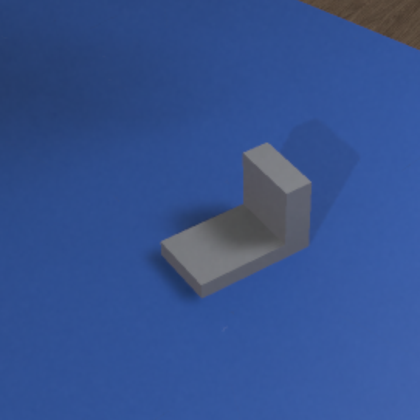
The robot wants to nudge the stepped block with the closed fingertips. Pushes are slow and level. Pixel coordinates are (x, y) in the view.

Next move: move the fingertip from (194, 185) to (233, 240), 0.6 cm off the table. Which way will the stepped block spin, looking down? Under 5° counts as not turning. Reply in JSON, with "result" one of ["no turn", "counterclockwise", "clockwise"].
{"result": "counterclockwise"}
